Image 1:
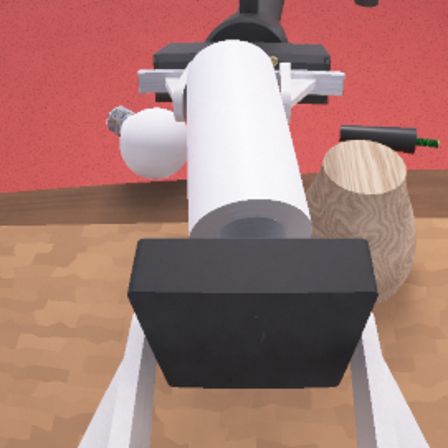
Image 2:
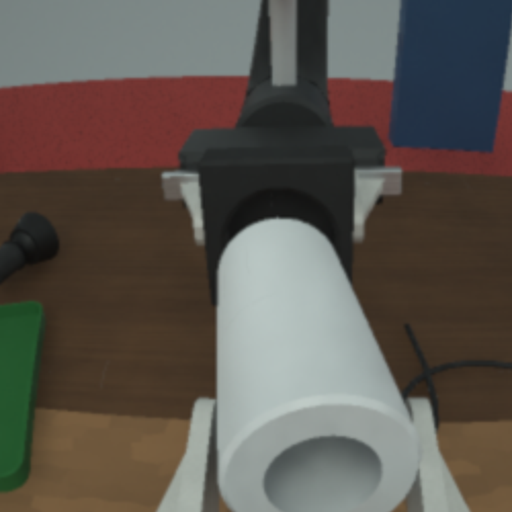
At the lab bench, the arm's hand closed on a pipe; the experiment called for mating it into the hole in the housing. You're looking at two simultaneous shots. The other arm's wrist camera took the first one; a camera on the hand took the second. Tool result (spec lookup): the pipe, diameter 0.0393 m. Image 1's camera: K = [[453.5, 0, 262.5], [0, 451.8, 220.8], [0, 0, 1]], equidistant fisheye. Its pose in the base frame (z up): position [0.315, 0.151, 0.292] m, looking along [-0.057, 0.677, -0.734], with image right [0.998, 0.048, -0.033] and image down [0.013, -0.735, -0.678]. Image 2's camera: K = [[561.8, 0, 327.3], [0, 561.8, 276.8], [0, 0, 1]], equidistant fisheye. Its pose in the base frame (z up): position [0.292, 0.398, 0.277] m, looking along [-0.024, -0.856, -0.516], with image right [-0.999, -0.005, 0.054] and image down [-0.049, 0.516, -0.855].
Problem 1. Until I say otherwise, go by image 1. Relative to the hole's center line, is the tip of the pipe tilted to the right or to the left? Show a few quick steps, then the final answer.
Tip at (251, 238)
50 mm back along its center line: (237, 133)
If it were straight, that would be at (252, 139)
The difference has a component of 14.5 px to the left
At about 2.57 px/mm, that's 14.5 / 2.57 = 5.6 mm
Its back end leans asin(5.6 / 50) = 6° that way, so its tip points to the right
=> Right
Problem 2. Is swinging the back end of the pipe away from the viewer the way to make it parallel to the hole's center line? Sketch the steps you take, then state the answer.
Tip at (251, 238)
50 mm back along its center line: (237, 133)
If it were straight, that would be at (252, 139)
The difference has a component of 6.7 px toward the viewer
At about 2.0 px/mm, that's 6.7 / 2.0 = 3.4 mm
Its back end leans asin(3.4 / 50) = 4° that way, so its tip points away from the viewer
=> Yes
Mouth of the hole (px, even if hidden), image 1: (251, 304)
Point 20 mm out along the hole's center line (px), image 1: (251, 248)
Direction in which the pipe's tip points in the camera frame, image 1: [0.12, 0.79, -0.60]
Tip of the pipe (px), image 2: (279, 276)
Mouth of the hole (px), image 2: (280, 243)
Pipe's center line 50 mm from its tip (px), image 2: (297, 362)
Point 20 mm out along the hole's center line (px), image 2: (279, 270)
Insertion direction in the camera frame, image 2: [-0.05, -0.49, 0.87]
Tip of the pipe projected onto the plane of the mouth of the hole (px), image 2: (280, 243)
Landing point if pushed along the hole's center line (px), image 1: (250, 303)
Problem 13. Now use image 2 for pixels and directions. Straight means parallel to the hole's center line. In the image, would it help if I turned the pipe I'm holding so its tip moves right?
Yes
